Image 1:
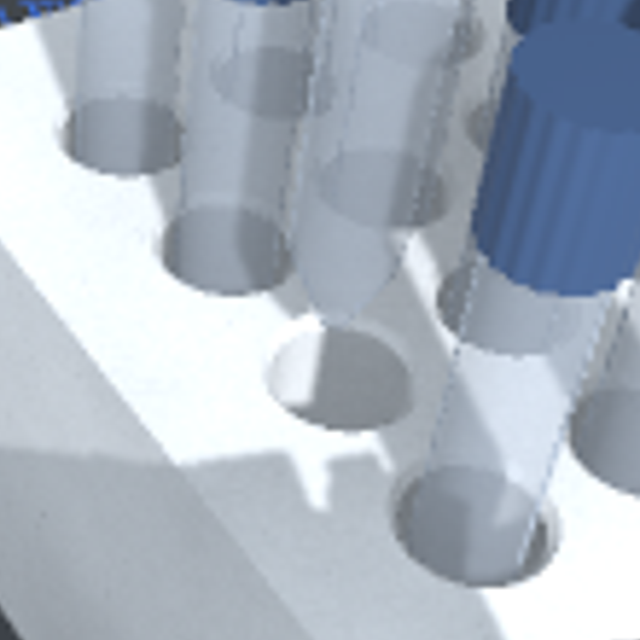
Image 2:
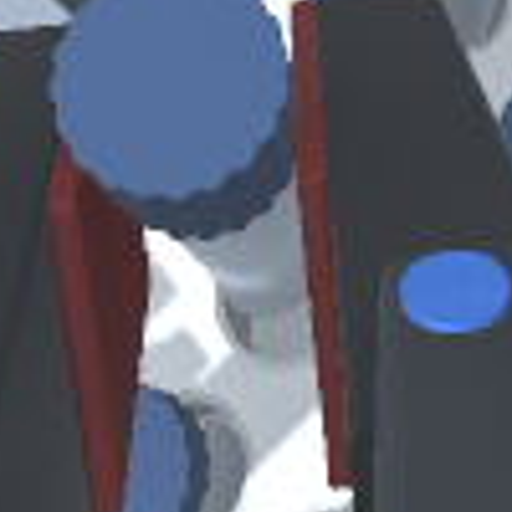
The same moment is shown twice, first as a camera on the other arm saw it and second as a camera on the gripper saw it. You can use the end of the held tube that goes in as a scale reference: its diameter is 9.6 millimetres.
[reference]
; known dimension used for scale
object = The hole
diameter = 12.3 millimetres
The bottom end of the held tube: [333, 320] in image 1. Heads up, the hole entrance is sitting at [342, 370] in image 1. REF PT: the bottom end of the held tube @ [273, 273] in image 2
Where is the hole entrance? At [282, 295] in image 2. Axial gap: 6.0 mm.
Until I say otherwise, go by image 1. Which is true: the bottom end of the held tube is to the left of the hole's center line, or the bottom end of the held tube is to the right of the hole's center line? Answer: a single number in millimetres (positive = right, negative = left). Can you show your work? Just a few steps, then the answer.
Lower end at [333, 320], hole at [342, 370]
Gap along the axis ≈ 6.0 mm
Pushed straight in, it lands at [324, 368]
Its miss has a component of 17.9 px left
Scale that way ≈ 11.56 px/mm
Offset = 17.9 / 11.56 = 1.5 mm
Answer: -1.5
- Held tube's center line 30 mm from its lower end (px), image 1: [385, 33]
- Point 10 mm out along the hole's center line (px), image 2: [276, 284]
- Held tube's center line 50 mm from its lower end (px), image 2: [227, 185]
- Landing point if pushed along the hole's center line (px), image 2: [277, 280]
